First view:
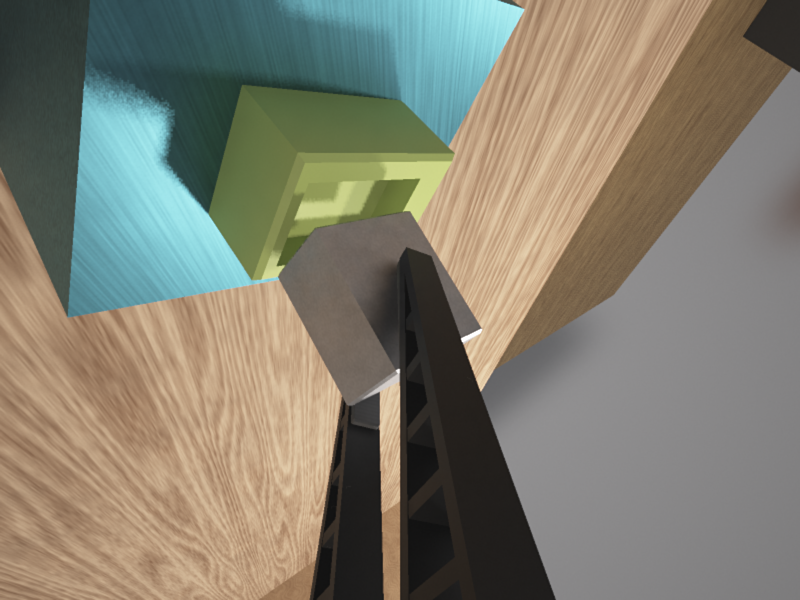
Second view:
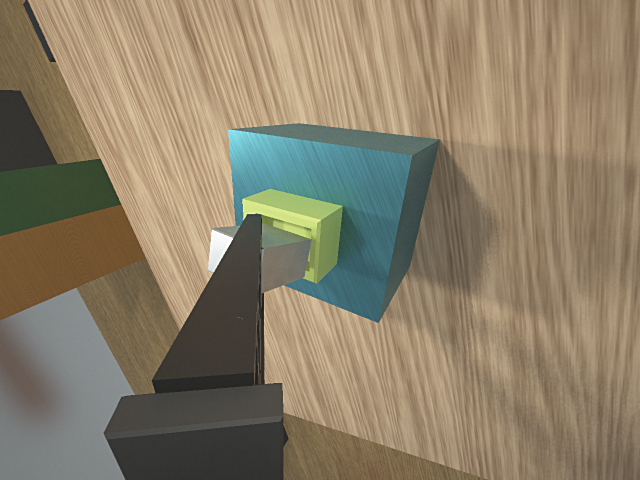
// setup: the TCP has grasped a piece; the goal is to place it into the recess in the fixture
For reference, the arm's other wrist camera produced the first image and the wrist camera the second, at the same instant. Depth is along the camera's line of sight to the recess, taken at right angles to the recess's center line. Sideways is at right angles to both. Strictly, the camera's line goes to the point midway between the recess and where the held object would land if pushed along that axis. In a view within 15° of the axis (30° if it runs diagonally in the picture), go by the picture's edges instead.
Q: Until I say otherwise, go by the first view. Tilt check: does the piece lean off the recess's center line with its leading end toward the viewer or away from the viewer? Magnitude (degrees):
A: 13 deg toward
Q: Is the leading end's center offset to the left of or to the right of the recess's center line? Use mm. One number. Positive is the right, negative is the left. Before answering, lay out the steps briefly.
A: Leading end at (344, 240), recess at (350, 221)
Gap along the axis ≈ 7.8 mm
Pushed straight in, it lands at (331, 223)
Its miss has a component of 17.0 px to the left
Scale that way ≈ 3.23 px/mm
Offset = 17.0 / 3.23 = 5.3 mm
=> -5.3
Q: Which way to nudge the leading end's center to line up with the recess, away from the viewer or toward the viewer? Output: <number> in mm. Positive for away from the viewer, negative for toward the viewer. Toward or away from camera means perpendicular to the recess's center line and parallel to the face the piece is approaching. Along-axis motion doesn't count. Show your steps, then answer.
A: The first view: leading end at (344, 240), recess at (350, 221)
The second view: leading end at (284, 249), recess at (282, 242)
Let g be the gap along the axis, d the offset away from the first view's camera, and s the offset to the right in the first view
s ≈ -5.3 mm
In the first view it looks 3.3 mm out along the axis: 0.83 g + 0.55 d + 0.01 s = 3.3
In the second view it looks 5.0 mm across the axis (down is positive): -0.99 d + 0.13 s = 5.0
Solving: g = 7.8 mm, d = -5.7 mm
=> 5.7
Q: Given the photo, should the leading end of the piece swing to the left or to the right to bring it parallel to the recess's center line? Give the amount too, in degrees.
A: 8 deg left
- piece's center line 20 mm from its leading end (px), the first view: (377, 297)
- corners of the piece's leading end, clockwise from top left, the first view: (315, 227), (405, 210), (367, 251), (279, 272)
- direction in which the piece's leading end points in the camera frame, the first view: [-0.50, -0.85, 0.19]
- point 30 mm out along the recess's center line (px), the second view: (252, 260)
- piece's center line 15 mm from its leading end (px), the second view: (269, 252)
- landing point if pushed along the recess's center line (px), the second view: (291, 244)
